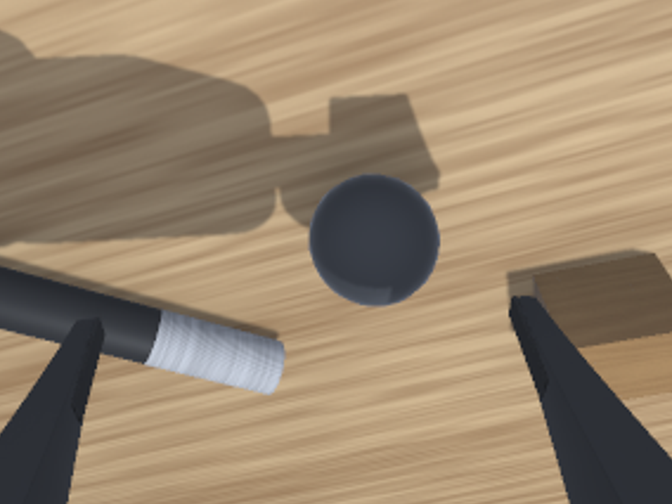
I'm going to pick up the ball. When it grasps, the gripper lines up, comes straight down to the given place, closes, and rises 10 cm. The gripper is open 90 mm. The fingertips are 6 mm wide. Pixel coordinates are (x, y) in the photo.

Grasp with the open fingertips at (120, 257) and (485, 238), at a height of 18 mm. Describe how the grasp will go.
It's held firmly, and lifts cleanly.
